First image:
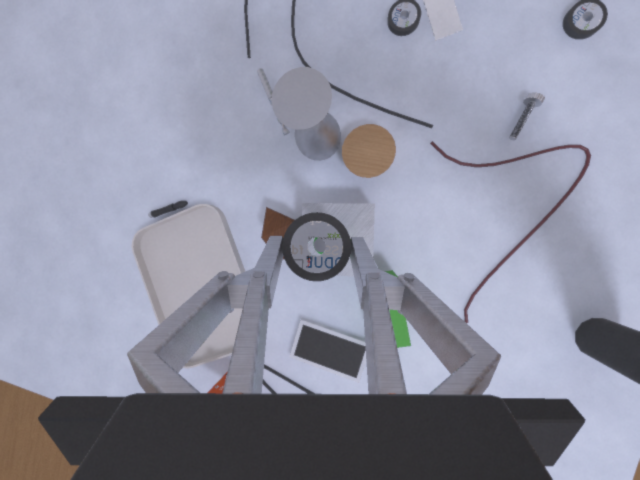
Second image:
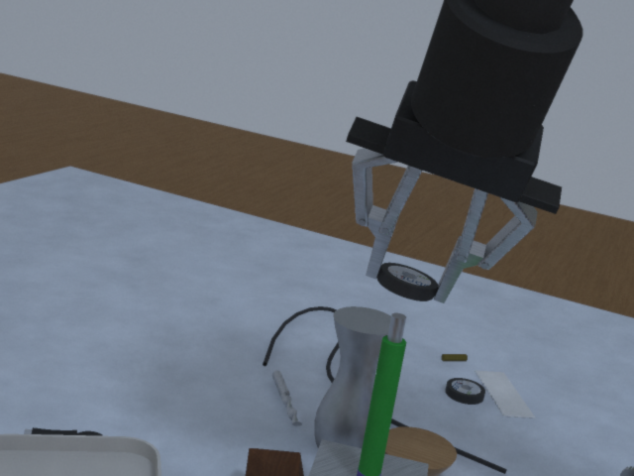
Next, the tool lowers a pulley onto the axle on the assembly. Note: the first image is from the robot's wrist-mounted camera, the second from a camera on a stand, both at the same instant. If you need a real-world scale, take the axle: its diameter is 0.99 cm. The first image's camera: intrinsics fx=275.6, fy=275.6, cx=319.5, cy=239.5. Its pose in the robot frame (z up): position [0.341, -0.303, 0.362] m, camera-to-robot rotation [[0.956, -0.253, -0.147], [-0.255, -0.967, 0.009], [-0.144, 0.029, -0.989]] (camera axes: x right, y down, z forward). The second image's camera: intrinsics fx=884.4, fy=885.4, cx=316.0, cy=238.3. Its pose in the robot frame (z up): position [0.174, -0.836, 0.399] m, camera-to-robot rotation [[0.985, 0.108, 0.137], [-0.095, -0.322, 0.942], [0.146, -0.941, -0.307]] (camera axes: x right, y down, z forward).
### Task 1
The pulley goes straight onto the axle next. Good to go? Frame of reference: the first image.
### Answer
Not yet. Swing the pulley's back end 9° left, pivoting on its leading end. Then slide it straight on.
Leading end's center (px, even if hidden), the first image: (316, 246)
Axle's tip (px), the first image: (321, 244)
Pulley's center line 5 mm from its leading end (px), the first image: (316, 246)
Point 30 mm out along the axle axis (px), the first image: (313, 247)
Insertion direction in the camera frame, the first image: [0.14, -0.03, 0.99]
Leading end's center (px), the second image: (404, 288)
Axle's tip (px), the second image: (399, 316)
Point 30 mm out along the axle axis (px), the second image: (407, 273)
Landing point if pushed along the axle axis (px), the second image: (399, 316)
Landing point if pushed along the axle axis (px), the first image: (321, 244)
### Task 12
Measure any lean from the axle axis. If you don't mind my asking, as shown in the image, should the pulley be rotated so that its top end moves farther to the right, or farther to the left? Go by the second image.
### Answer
Its top end should move 9° farther to the left.
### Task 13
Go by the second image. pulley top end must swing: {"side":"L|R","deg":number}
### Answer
{"side":"L","deg":9}
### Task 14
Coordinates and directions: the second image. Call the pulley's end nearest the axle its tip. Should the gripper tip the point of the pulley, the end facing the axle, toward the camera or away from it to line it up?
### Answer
Away from it
